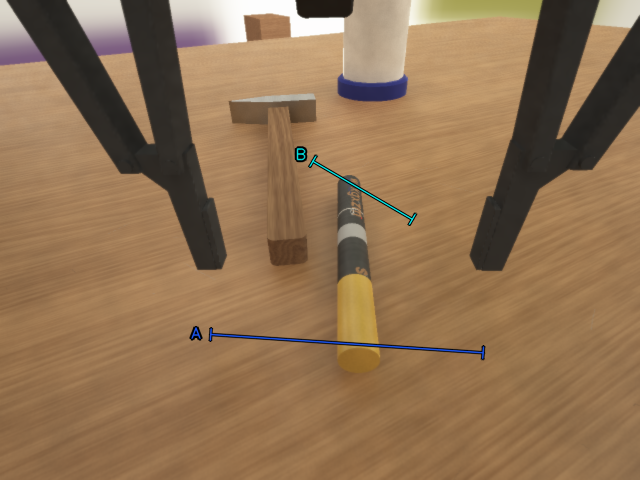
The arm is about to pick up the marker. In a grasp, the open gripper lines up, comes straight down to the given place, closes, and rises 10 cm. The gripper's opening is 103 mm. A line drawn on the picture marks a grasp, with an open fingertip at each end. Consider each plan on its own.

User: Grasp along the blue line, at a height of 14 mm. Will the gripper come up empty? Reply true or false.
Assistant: true

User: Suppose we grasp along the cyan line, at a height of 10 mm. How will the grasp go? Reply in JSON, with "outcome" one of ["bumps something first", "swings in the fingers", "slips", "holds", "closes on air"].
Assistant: {"outcome": "slips"}
